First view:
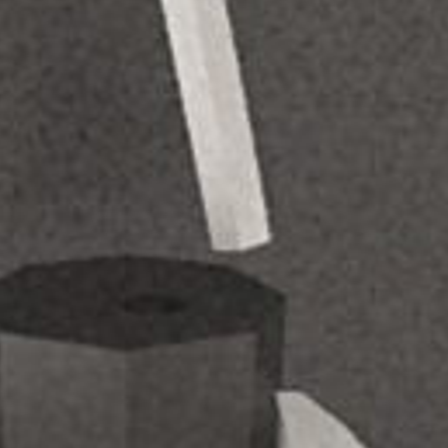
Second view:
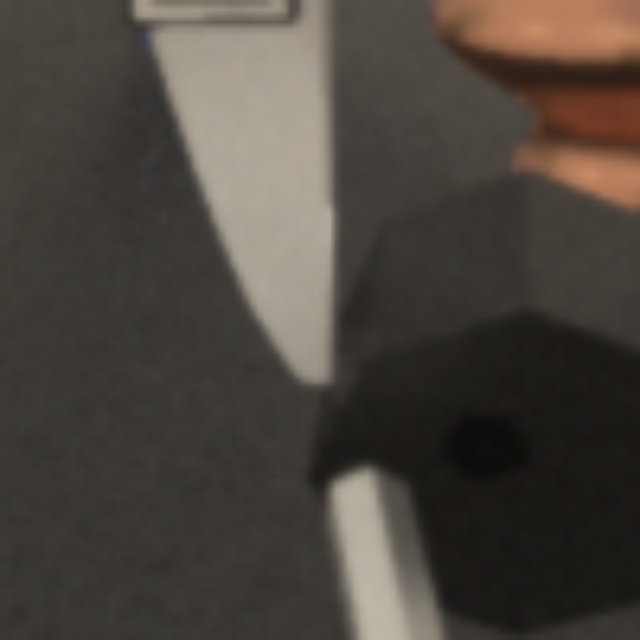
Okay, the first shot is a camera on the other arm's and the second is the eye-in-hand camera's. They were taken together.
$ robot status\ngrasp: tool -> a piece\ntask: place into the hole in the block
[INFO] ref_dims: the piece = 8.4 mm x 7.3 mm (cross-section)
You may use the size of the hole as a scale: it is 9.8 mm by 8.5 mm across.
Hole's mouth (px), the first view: (154, 304)
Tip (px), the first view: (241, 240)
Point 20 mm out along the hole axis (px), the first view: (155, 155)
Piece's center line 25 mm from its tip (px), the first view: (204, 51)
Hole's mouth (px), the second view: (486, 448)
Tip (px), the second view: (367, 501)
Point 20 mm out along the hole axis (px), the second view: (480, 582)
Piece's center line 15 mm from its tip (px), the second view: (388, 605)
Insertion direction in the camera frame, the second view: [0.02, -0.73, 0.68]
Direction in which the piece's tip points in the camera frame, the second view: [-0.19, -0.72, 0.67]
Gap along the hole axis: 8.8 mm
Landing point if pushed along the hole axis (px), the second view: (374, 445)
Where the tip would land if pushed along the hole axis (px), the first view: (239, 304)

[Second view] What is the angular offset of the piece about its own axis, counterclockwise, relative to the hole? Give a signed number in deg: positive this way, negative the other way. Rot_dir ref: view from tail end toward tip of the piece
22

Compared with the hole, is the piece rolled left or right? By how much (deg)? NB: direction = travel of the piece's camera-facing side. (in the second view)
Left, 22 degrees

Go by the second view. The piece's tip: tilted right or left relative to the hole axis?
Left

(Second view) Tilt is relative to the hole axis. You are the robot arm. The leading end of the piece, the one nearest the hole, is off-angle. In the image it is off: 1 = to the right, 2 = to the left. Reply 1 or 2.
2
